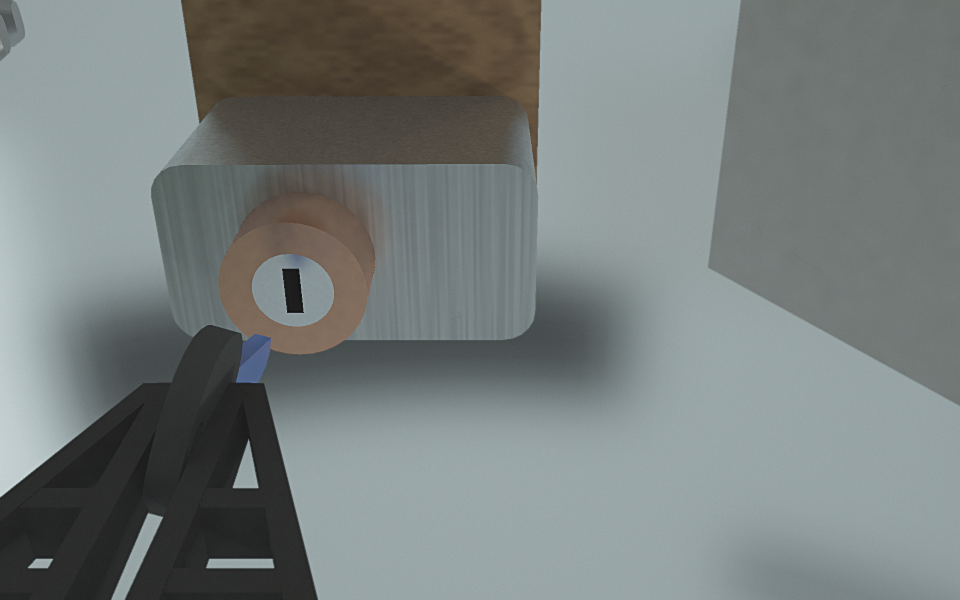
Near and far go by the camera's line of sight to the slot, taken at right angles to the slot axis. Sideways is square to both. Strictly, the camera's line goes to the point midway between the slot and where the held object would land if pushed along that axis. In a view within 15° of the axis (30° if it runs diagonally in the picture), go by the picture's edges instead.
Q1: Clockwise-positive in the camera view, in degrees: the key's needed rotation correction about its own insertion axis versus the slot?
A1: -17°
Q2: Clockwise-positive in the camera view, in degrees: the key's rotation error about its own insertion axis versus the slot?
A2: 17°
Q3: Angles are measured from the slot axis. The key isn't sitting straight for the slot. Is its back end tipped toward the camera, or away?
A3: Toward
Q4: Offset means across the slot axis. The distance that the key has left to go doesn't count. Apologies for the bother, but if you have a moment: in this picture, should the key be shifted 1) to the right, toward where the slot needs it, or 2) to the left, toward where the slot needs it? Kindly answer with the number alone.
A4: 1
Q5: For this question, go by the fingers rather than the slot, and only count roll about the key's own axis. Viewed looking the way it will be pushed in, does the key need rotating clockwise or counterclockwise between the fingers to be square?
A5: counterclockwise
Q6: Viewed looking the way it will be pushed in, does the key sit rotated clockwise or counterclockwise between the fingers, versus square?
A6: clockwise
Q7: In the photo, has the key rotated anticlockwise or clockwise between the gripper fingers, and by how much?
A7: It has rotated 17° clockwise between the fingers.
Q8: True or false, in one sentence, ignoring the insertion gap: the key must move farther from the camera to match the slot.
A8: False, it must not move farther from the camera.
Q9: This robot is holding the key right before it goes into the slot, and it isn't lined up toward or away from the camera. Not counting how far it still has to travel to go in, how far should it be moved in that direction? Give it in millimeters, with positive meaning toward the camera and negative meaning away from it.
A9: +4 mm
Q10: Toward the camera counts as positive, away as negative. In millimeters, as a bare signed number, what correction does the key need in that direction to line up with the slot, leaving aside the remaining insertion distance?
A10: 4
